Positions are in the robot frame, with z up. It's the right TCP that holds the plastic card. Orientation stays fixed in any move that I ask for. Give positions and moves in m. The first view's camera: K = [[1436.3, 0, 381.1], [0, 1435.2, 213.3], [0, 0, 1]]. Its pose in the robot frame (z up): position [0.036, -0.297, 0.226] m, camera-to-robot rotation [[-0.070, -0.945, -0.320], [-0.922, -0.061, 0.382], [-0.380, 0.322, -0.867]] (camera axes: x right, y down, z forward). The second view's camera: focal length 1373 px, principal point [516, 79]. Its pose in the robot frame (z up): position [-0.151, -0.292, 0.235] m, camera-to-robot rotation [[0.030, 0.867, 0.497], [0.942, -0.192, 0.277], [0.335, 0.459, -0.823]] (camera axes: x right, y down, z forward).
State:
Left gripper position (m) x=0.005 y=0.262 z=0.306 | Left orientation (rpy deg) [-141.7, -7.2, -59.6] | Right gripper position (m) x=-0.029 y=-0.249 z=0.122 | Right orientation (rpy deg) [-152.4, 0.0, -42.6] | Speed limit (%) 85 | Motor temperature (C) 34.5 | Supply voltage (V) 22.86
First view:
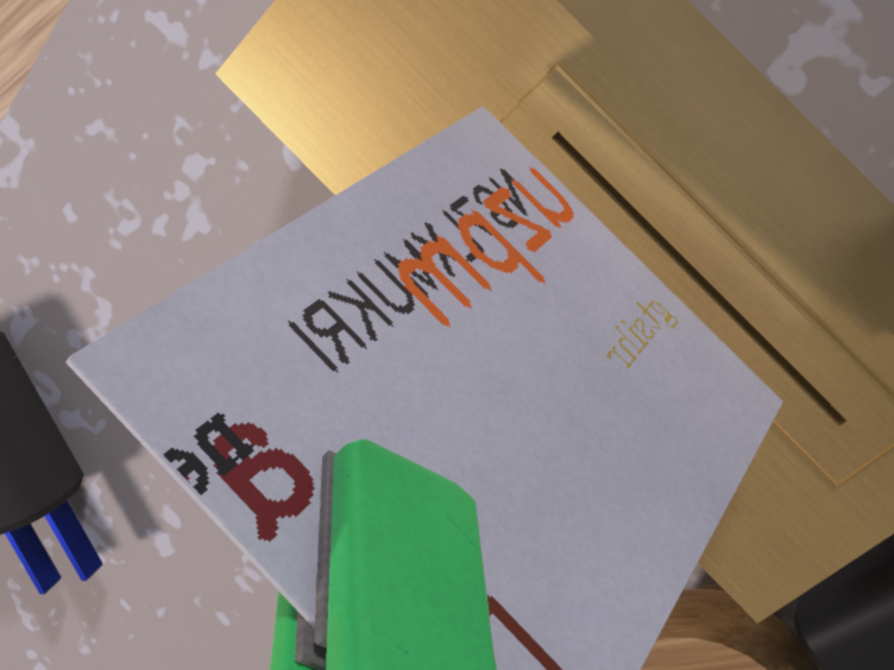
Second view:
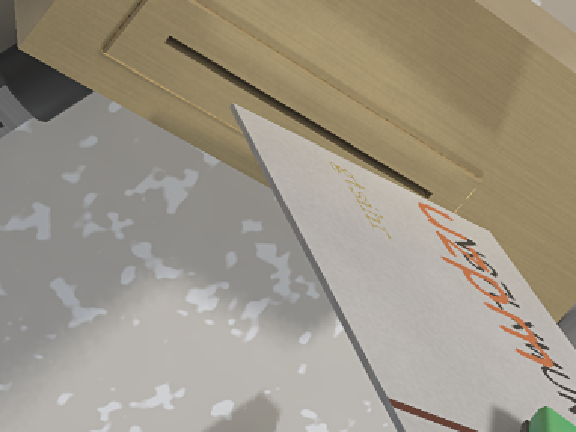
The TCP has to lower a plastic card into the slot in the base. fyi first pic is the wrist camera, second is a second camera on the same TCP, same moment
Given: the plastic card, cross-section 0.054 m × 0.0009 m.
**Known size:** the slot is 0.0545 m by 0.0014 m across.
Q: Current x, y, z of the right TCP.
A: x=-0.029 y=-0.249 z=0.122
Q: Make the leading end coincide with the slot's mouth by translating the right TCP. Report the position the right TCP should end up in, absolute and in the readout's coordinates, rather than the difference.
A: x=-0.035 y=-0.256 z=0.114
